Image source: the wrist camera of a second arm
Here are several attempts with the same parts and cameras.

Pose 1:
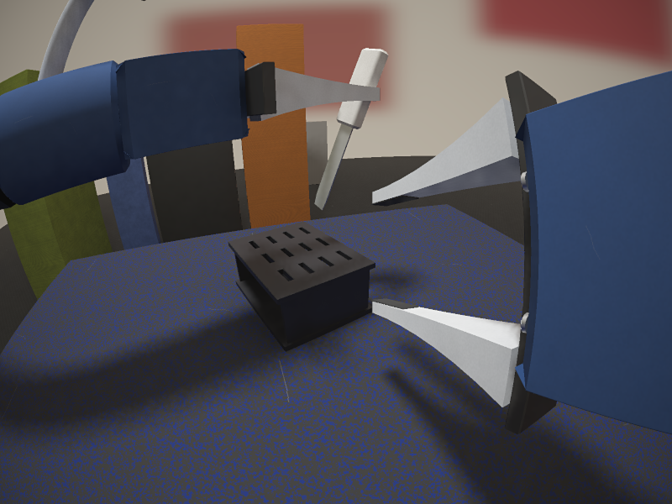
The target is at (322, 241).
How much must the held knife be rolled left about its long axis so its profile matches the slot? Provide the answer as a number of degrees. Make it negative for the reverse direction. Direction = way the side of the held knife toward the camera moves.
0.0
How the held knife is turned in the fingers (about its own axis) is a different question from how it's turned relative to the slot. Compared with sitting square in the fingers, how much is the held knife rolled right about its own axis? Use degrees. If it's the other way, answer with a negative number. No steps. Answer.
1.7
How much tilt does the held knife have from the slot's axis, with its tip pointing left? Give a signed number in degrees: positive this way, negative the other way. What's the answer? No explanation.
20.2
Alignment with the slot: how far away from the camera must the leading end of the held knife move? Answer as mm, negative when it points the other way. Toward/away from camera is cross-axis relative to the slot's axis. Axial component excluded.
0.3
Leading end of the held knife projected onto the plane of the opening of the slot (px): (319, 241)
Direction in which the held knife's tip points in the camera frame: [-0.33, 0.85, 0.42]
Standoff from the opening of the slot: 30.1 mm

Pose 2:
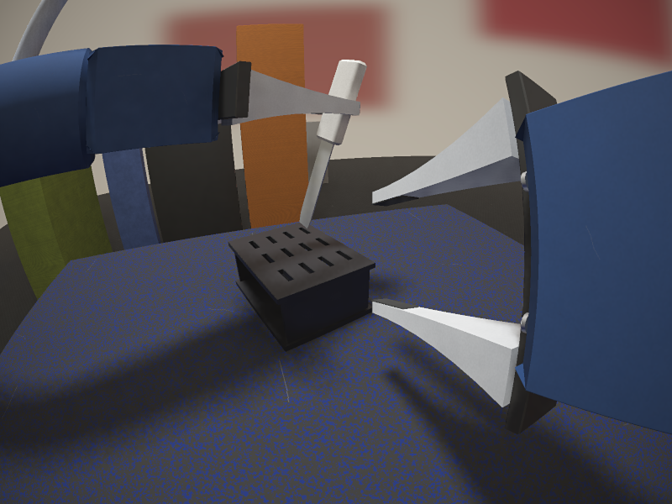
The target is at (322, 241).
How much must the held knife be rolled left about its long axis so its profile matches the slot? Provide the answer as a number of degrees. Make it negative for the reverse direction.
3.5
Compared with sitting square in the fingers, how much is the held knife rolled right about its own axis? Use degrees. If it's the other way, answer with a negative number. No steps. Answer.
1.3
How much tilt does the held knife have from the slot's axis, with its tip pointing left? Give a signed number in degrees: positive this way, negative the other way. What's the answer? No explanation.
17.9
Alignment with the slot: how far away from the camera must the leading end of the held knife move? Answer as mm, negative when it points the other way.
7.8
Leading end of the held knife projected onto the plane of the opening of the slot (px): (304, 246)
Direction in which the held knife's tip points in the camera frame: [-0.29, 0.86, 0.42]
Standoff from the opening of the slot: 18.2 mm

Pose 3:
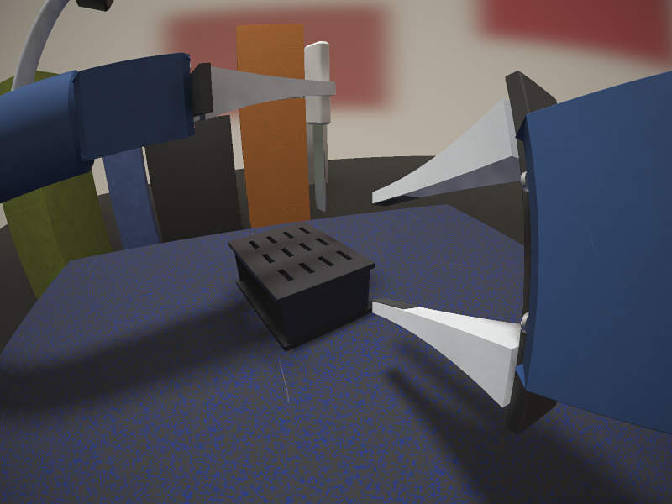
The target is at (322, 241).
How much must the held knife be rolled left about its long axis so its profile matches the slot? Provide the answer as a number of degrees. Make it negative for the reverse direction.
0.0
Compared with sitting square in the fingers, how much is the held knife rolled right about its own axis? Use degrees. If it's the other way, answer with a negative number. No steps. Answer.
0.0
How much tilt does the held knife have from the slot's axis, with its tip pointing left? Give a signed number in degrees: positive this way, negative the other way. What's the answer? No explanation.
0.0
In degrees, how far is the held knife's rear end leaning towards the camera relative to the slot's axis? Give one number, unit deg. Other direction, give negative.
0.0
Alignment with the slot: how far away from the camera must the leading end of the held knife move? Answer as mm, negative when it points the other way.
0.0
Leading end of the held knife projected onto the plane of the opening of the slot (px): (322, 241)
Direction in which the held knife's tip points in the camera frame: [0.02, 0.89, 0.45]
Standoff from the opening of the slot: 27.3 mm

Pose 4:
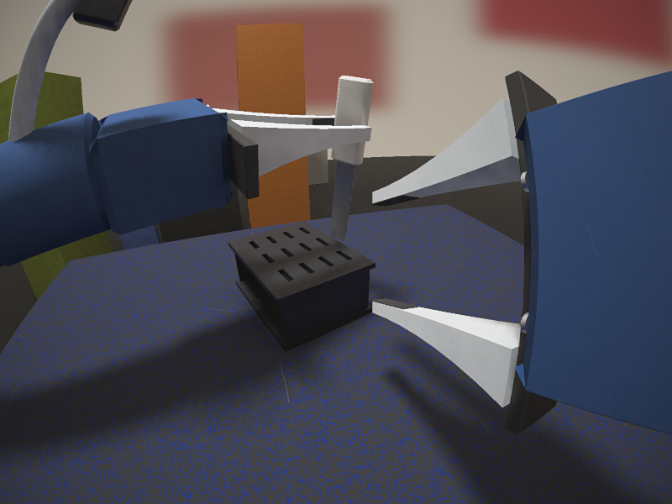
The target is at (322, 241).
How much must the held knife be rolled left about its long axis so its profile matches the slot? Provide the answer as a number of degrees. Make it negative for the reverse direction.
24.1
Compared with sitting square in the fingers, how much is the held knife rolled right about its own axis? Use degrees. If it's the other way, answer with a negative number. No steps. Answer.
23.3
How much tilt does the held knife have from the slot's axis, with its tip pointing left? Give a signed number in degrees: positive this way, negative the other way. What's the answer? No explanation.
6.1
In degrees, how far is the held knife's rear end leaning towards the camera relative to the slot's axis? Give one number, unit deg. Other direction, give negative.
10.3
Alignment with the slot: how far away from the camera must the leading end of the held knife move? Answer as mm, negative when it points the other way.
-1.7
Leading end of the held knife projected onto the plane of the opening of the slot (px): (337, 240)
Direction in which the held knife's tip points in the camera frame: [-0.10, 0.80, 0.60]
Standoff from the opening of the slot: 1.3 mm

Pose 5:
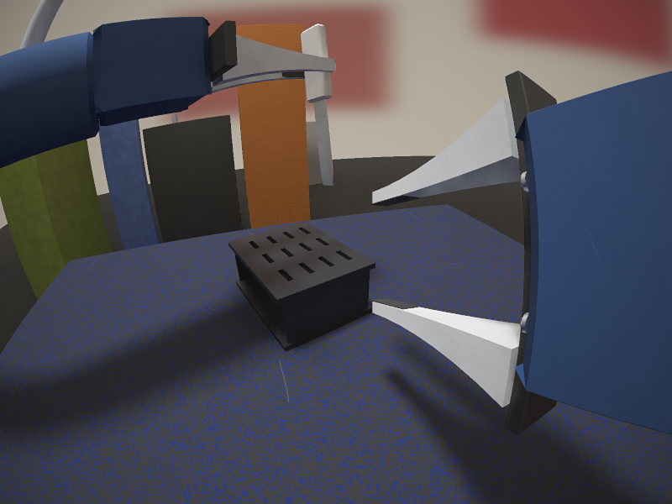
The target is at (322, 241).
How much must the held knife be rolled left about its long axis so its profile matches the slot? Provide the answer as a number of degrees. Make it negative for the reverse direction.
6.4
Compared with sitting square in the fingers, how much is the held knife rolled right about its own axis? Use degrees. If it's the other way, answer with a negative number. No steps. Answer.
0.0
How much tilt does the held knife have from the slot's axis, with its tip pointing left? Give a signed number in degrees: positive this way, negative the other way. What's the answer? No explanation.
-4.1
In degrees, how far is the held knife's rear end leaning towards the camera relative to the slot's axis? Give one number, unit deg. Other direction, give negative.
-6.7
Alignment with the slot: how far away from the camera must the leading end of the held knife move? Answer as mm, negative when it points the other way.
-4.2
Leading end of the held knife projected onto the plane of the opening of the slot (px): (329, 238)
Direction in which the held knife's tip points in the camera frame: [0.09, 0.93, 0.34]
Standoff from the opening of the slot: 46.3 mm

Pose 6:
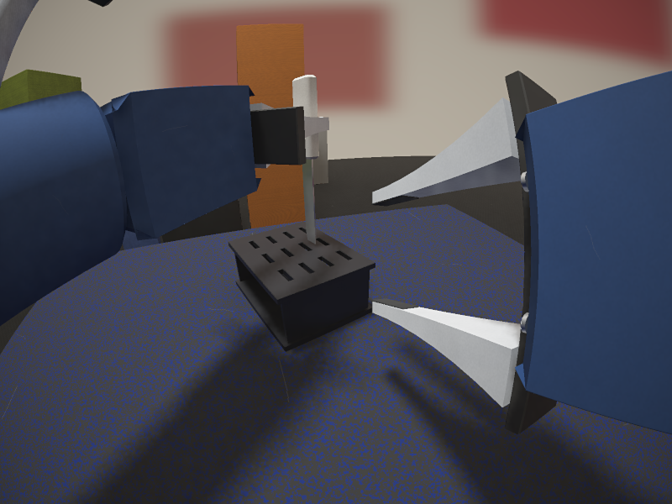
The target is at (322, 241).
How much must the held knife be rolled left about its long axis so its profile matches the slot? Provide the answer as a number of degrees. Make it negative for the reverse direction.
0.5
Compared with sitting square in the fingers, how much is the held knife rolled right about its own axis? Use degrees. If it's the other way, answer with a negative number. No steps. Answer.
-30.0
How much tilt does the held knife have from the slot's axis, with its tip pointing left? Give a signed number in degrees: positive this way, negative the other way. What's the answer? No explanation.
-0.3
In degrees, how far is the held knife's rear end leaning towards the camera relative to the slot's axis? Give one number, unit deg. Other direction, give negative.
-2.8
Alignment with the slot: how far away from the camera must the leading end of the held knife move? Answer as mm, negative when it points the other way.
5.0
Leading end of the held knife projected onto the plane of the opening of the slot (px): (311, 244)
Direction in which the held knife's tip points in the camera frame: [0.03, 0.91, 0.41]
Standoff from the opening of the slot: 2.3 mm
